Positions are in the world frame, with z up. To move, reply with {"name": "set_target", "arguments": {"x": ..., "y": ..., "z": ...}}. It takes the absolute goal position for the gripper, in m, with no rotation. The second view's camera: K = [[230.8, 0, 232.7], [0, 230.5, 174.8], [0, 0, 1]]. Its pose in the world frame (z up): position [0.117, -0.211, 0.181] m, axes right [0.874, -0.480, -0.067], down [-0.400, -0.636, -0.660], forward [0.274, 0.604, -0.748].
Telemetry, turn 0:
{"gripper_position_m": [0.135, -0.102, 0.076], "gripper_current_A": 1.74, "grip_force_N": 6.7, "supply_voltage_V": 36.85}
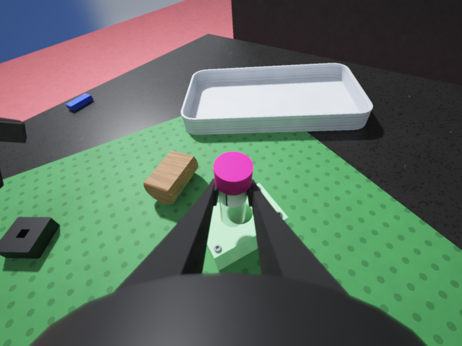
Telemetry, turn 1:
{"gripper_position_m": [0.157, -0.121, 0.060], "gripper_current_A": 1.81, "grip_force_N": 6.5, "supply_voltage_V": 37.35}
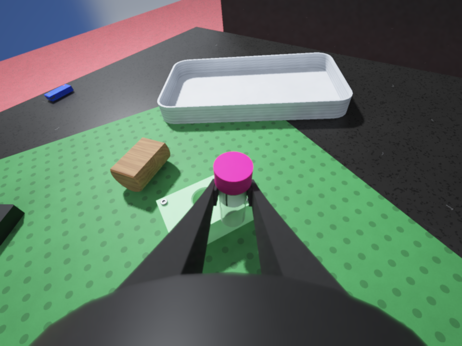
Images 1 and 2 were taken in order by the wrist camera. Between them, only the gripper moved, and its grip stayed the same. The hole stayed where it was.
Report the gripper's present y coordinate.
-0.121 m
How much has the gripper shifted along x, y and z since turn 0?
[0.022, -0.019, -0.016]
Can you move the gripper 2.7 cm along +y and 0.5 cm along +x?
{"name": "set_target", "arguments": {"x": 0.162, "y": -0.094, "z": 0.060}}
